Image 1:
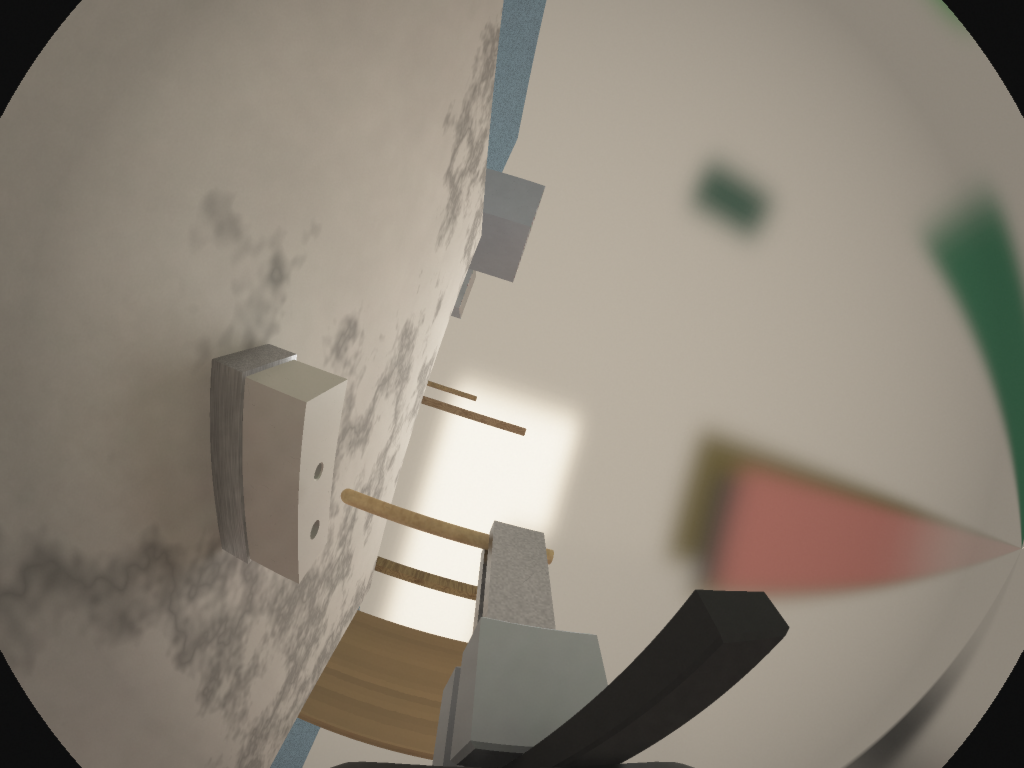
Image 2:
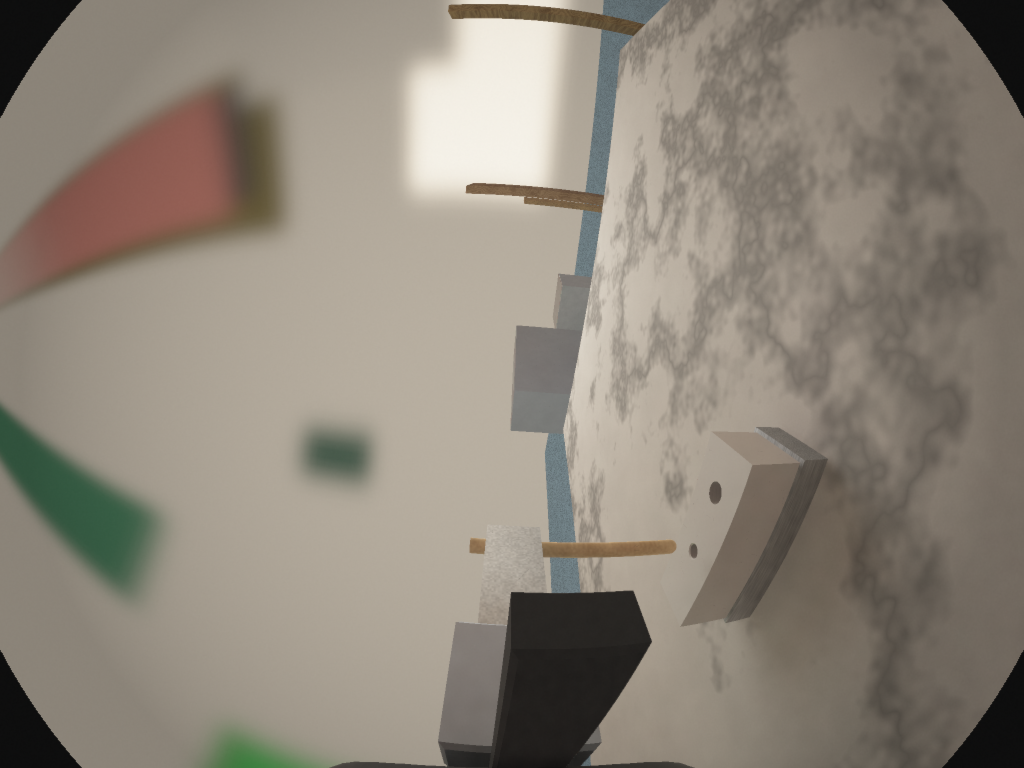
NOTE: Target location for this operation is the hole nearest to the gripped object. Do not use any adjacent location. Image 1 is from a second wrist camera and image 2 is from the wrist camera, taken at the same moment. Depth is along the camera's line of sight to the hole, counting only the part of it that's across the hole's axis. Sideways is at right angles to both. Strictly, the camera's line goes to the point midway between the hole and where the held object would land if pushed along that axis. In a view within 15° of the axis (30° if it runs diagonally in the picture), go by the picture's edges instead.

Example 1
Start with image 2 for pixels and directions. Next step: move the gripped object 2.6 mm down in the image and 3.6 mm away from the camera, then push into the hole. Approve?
Yes. It's already straight, so go ahead.
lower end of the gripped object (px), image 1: [341, 493]
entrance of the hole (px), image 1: [318, 471]
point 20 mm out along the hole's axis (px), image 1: [372, 493]
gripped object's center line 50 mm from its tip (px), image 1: [485, 541]
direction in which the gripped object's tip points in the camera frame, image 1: [-0.95, -0.31, -0.08]
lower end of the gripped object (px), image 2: [675, 546]
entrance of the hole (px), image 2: [693, 551]
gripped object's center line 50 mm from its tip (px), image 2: [539, 549]
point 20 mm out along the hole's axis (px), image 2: [646, 555]
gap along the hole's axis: 9.5 mm
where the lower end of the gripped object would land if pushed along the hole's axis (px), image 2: [697, 544]
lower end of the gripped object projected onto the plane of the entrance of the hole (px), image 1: [316, 483]
